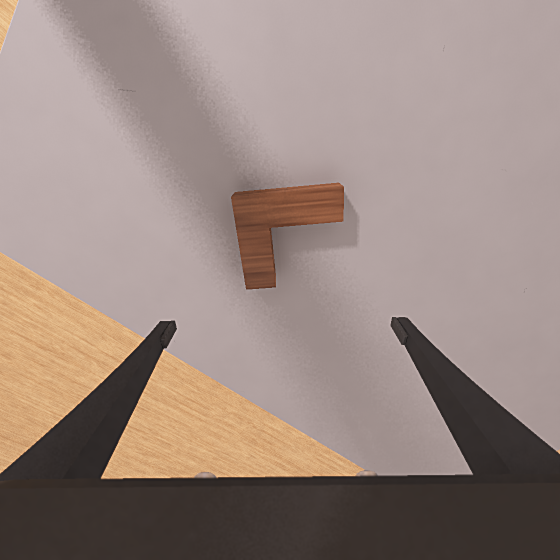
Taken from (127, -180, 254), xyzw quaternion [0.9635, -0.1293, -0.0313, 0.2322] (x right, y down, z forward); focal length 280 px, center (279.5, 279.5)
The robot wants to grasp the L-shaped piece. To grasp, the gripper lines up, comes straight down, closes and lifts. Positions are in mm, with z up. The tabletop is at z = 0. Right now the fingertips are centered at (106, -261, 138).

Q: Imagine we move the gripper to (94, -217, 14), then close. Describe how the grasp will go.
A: A finger hits the L-shaped piece on the way in.

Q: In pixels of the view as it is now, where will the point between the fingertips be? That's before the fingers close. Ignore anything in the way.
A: (253, 196)
